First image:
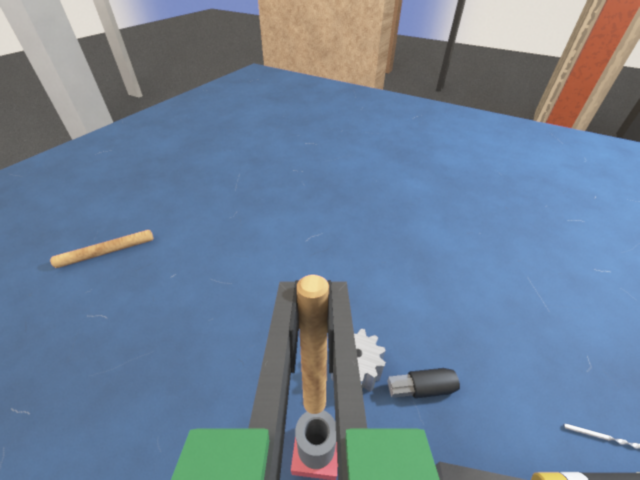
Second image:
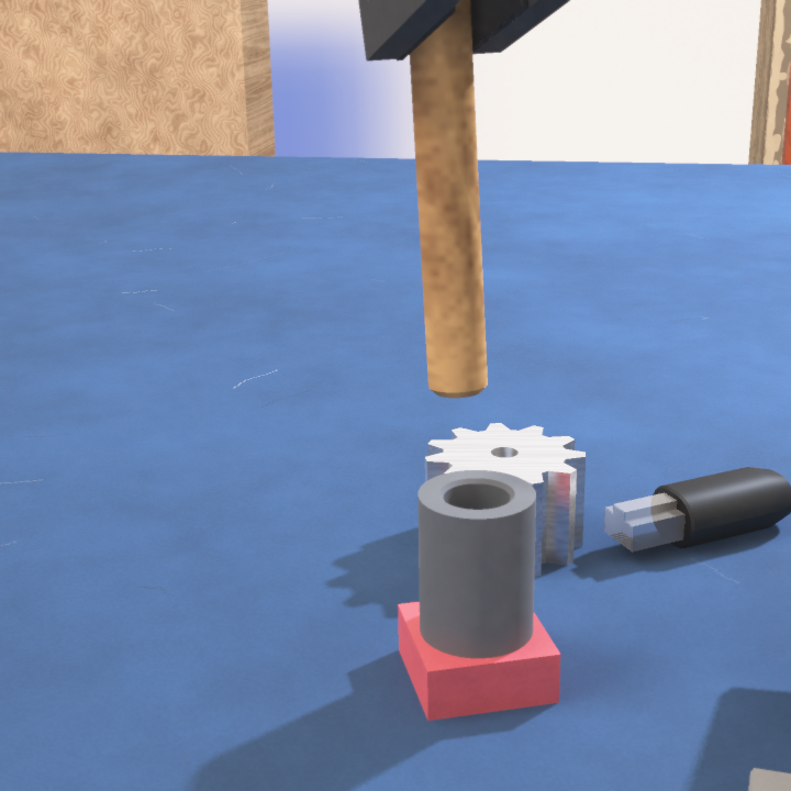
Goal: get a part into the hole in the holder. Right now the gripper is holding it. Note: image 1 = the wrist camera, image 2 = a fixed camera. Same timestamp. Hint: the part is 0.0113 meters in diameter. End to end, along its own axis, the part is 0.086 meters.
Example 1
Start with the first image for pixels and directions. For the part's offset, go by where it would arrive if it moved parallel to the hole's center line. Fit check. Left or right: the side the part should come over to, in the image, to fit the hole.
Right
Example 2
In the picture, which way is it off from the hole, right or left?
left
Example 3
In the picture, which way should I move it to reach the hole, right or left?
right
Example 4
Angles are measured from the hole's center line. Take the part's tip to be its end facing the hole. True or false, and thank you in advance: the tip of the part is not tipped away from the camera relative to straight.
True
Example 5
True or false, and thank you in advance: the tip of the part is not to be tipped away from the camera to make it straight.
False
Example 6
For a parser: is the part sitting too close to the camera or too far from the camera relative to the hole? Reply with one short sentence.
It is too far from the camera.
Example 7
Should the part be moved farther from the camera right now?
No
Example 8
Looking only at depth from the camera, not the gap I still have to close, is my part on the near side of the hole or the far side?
It's on the far side.
